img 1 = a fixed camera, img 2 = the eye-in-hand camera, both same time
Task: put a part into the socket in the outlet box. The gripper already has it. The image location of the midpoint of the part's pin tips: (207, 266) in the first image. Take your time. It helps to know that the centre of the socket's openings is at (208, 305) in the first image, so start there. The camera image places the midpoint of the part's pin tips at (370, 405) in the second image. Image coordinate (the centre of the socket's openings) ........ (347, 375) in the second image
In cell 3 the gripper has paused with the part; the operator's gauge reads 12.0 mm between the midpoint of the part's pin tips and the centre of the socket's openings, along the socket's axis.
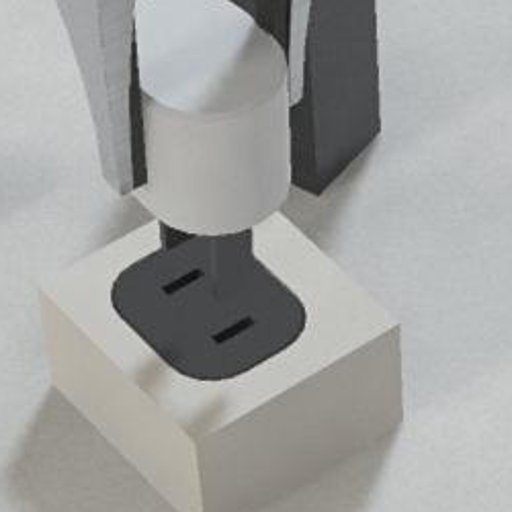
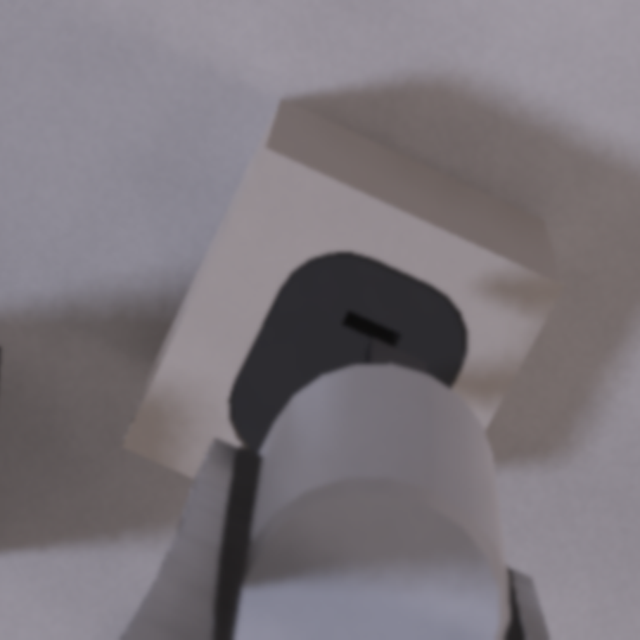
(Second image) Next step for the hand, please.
Move the part 0.0027 m to the left and 0.0025 m further from the camera. Then slide it straight in.
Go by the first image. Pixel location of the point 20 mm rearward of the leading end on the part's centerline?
(201, 166)
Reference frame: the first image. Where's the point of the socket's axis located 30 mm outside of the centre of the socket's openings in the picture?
(193, 158)
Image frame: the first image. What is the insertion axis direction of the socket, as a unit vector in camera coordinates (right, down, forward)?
[-0.02, 0.64, 0.76]
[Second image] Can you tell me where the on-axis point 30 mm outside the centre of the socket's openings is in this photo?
(336, 516)
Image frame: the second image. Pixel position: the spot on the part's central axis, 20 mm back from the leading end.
(364, 499)
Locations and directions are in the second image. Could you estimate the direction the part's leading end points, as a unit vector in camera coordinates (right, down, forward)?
[0.03, -0.20, 0.98]
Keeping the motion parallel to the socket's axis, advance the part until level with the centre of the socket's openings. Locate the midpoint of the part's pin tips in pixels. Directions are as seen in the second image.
(371, 356)
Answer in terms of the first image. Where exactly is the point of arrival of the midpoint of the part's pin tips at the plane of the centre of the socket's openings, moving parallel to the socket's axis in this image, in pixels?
(213, 323)
